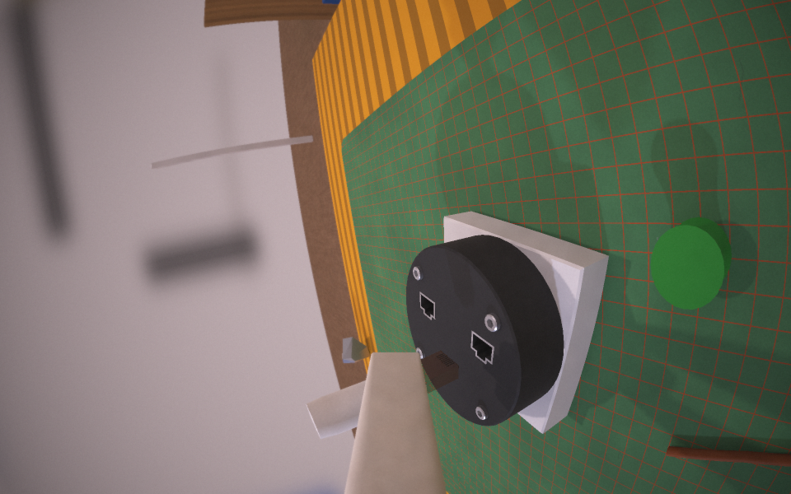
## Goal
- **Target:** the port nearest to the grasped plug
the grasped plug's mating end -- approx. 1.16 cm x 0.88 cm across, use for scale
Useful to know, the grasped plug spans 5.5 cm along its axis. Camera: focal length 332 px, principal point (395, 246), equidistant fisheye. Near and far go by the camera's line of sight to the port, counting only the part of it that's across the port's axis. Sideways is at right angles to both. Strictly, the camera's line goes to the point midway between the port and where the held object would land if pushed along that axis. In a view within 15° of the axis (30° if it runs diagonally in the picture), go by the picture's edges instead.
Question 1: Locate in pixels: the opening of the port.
(481, 347)
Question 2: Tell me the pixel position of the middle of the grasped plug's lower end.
(449, 364)
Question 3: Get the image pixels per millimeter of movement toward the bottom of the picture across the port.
2.5
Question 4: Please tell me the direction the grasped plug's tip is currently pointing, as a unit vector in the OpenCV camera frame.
[0.87, -0.24, 0.42]
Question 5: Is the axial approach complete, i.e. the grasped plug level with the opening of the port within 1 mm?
no
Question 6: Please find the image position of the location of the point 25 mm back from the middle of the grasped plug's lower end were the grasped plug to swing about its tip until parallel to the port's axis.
(391, 387)
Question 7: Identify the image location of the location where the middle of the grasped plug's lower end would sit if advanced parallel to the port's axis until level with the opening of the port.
(477, 351)
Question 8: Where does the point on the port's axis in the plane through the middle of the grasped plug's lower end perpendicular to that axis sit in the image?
(454, 359)
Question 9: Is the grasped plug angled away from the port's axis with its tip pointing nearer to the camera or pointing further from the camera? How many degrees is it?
0 degrees
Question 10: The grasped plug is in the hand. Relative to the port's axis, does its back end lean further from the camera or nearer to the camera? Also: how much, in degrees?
0 degrees
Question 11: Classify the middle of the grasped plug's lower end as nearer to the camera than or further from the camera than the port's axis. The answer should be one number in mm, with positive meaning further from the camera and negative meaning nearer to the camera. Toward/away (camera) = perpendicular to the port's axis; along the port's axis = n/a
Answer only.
4.6
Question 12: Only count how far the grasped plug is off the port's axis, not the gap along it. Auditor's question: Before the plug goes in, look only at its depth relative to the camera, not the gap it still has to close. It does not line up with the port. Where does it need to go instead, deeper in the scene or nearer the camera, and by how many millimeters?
Nearer the camera, 4.6 mm
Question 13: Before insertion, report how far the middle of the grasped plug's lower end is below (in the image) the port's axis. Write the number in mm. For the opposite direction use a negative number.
0.9
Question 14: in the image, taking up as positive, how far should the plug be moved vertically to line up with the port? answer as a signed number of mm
+0.9 mm
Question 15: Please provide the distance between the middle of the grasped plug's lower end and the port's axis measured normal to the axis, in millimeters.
4.7
